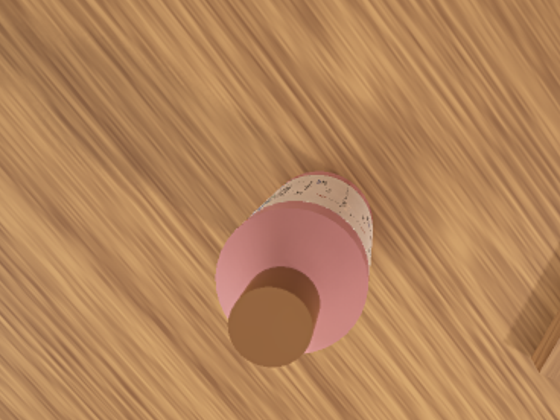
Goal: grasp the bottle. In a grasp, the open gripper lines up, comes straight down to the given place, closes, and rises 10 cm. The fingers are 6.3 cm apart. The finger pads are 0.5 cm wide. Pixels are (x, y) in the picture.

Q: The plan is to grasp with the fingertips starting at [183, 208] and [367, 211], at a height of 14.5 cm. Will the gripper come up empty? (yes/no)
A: yes
